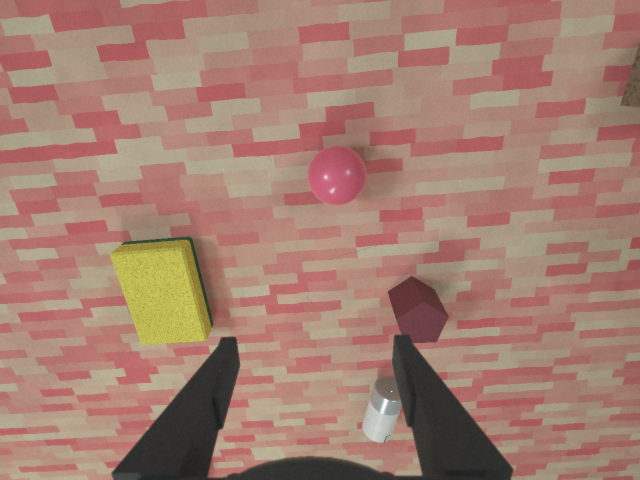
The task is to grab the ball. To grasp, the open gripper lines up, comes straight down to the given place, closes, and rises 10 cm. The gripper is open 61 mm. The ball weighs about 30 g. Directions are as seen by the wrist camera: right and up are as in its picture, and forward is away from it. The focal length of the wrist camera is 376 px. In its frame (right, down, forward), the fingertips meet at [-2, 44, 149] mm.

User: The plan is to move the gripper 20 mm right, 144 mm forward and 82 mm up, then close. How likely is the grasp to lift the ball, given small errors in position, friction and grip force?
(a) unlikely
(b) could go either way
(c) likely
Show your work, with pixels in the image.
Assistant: Open fingertips: [304, 191] and [382, 190]
Their height above the table: 26 mm
Way in: clear.
The fingers overlap it by 19 mm from their tips.
Width at the pads: 43 mm
Once gripped, the pads press on it about 20° from head-on.
Weight: about 30 g
Center of mass: [337, 175], 11 mm horizontally from the middle of where it's gripped
The pads can hold that.
Answer: c
